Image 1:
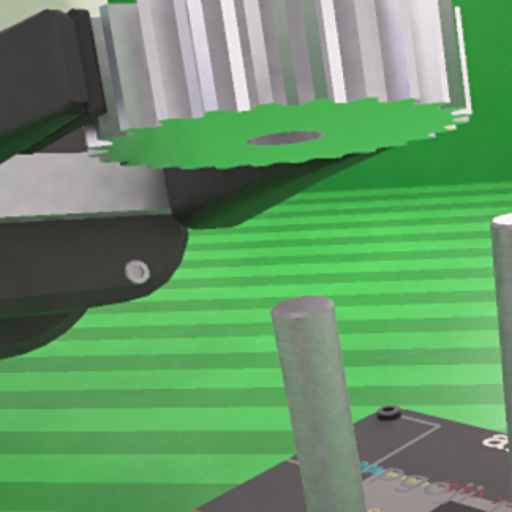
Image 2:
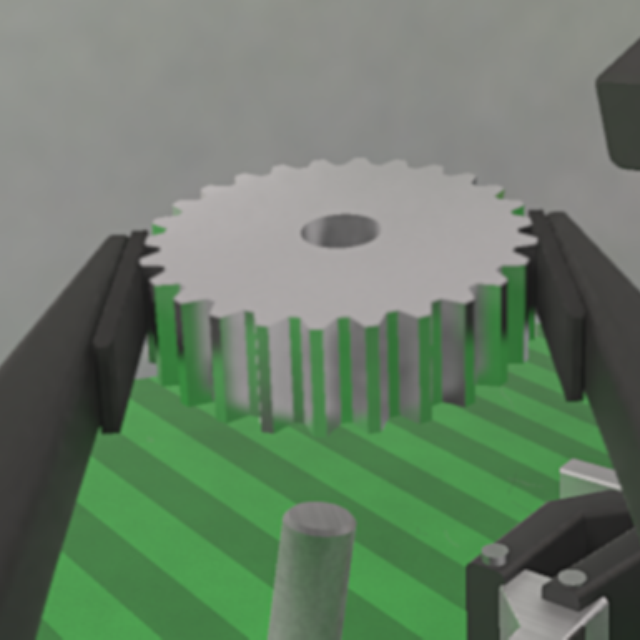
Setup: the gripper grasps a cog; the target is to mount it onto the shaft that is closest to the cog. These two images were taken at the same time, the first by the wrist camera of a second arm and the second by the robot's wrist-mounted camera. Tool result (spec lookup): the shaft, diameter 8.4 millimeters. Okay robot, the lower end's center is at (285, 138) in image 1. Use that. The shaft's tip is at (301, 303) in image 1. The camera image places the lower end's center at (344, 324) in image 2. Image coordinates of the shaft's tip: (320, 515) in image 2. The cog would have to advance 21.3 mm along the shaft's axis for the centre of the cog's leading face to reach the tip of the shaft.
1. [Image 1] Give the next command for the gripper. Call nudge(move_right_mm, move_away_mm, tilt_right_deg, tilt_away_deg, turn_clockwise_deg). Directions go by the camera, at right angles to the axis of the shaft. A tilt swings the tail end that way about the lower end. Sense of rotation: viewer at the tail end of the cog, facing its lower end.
nudge(-1.5, 2.8, -1, -16, 0)
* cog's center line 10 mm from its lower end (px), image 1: (272, 51)
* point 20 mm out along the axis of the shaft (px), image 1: (274, 147)
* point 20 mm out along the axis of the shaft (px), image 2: (342, 343)
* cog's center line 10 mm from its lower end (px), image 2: (341, 246)
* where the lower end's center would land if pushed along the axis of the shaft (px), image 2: (321, 503)
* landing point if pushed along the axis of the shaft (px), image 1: (314, 308)

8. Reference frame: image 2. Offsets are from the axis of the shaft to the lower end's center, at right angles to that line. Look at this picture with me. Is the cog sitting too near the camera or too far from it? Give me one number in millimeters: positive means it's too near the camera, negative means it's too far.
-3.2 mm

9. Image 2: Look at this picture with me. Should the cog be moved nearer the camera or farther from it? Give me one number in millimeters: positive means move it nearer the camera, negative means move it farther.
+3.2 mm
